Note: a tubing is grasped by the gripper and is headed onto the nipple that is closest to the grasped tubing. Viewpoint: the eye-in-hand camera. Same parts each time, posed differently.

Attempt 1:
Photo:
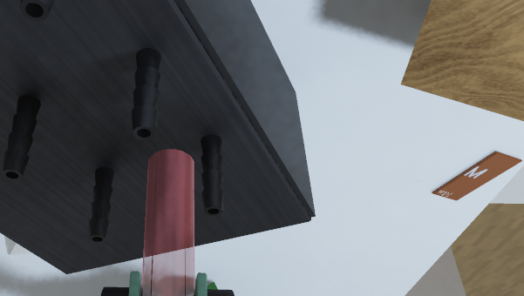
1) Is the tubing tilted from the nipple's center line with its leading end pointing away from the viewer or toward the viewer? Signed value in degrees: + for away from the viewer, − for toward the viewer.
0
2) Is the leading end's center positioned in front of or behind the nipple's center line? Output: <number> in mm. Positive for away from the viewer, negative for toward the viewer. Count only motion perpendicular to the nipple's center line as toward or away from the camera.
4
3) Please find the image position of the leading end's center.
[171, 161]
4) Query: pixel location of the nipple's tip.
[143, 133]
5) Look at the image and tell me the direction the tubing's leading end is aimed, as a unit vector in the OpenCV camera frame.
[0.02, -0.80, 0.59]
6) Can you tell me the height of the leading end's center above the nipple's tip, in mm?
3 mm

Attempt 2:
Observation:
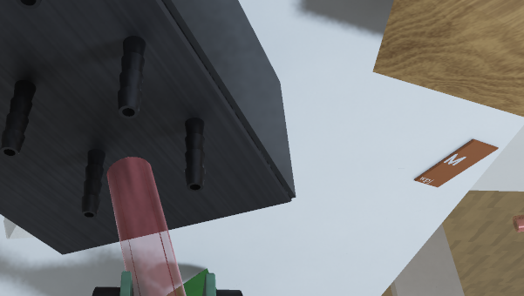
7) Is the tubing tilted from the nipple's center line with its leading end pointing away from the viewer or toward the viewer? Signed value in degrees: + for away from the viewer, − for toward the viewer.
8
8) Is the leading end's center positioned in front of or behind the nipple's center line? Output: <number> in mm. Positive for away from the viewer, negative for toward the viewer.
1
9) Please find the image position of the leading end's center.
[129, 171]
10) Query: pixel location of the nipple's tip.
[128, 112]
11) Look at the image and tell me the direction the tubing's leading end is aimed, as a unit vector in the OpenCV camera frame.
[-0.23, -0.72, 0.65]
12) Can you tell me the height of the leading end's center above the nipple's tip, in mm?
15 mm

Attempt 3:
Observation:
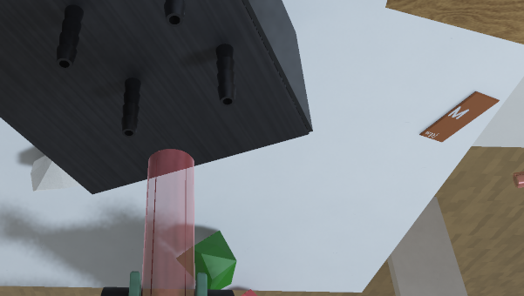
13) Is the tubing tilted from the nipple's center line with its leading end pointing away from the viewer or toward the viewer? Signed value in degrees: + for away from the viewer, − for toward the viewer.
0
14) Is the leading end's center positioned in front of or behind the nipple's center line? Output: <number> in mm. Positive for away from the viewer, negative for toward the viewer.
0
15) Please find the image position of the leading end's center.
[171, 161]
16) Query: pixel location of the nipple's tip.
[174, 20]
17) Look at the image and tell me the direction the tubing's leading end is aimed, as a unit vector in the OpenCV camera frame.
[0.02, -0.81, 0.59]
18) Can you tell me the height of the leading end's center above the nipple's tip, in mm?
43 mm

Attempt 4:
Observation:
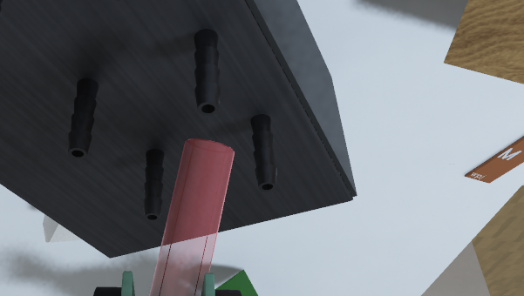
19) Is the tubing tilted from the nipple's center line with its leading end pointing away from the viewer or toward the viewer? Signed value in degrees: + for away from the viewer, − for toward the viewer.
-23
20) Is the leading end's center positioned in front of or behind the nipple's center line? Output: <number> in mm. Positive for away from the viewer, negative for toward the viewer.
-7
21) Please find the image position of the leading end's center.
[210, 146]
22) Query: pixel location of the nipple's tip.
[208, 108]
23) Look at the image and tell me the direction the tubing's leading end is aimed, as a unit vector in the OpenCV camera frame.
[0.22, -0.95, 0.20]
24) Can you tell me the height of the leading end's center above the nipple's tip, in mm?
15 mm

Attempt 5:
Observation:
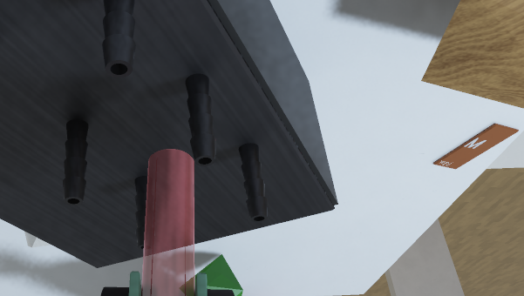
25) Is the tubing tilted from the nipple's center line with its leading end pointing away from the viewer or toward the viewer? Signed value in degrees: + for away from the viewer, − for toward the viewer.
4
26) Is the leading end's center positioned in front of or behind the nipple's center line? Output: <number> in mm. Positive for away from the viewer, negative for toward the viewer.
-5
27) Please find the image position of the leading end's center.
[171, 161]
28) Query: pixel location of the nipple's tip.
[205, 160]
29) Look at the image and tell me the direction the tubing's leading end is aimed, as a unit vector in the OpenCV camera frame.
[0.02, -0.81, 0.59]
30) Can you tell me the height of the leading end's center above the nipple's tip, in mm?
2 mm

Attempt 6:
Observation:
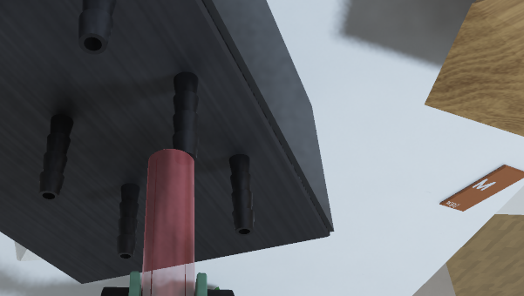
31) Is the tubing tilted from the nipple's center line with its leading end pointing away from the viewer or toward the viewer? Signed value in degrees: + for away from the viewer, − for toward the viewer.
0
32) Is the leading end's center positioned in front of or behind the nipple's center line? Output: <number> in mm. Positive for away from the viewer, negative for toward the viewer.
1
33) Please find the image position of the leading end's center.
[171, 161]
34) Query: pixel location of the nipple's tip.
[185, 158]
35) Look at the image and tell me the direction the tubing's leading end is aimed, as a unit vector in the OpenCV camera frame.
[0.02, -0.81, 0.59]
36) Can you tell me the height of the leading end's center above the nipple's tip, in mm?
0 mm

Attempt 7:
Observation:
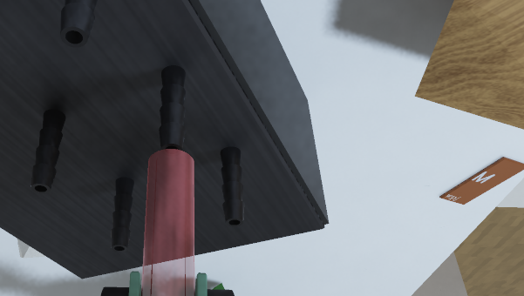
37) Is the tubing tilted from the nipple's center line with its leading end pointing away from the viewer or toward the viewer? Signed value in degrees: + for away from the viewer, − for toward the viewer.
0
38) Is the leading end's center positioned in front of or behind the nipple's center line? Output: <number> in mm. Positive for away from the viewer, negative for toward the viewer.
0
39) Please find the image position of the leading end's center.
[171, 161]
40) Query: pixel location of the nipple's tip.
[171, 150]
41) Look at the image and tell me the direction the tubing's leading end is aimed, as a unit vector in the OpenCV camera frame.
[0.02, -0.81, 0.59]
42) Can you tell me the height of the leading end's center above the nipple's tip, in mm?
3 mm

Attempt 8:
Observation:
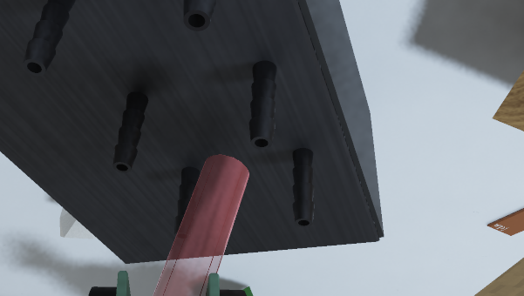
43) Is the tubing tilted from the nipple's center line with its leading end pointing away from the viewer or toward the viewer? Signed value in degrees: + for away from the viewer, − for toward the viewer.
1
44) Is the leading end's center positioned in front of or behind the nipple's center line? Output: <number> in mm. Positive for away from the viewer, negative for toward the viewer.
-1
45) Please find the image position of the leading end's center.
[227, 168]
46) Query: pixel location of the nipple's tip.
[261, 143]
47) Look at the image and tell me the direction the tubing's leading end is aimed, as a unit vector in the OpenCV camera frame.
[0.33, -0.76, 0.56]
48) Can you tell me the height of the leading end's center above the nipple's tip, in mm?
7 mm
